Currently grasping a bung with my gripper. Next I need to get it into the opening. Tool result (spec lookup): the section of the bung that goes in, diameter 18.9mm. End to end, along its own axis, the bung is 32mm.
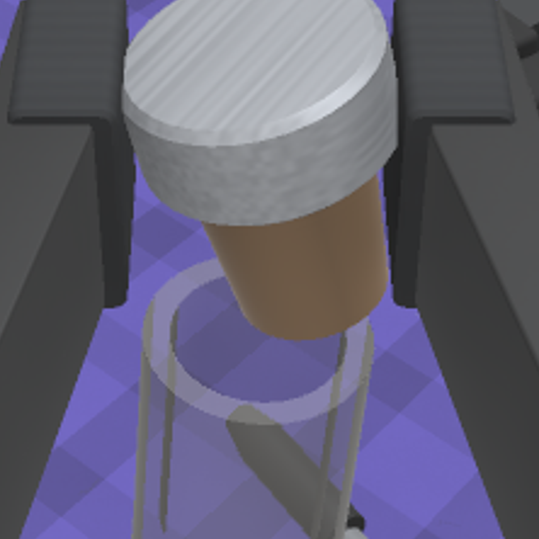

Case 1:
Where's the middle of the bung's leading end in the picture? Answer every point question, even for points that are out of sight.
(313, 284)
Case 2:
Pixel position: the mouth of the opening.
(258, 335)
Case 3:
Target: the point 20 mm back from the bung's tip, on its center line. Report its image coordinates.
(273, 140)
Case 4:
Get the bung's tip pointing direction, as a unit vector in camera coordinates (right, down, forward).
[0.22, 0.78, 0.59]
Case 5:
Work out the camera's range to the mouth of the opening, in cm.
20.7 cm
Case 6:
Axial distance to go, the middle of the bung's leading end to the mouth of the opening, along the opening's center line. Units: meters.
0.0138 m
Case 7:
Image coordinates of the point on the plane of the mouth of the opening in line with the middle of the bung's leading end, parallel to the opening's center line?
(301, 374)
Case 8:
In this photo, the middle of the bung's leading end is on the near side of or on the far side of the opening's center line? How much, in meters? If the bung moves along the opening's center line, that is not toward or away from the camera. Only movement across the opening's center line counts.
Near side, 0.0051 m
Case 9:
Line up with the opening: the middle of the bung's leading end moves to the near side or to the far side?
Far side
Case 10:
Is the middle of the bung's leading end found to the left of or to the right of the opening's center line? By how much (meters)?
Right, 0.0052 m
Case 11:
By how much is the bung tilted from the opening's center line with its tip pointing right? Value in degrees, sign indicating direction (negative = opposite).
16
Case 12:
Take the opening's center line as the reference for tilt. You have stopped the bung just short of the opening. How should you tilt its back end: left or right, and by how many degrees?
Right, 16°
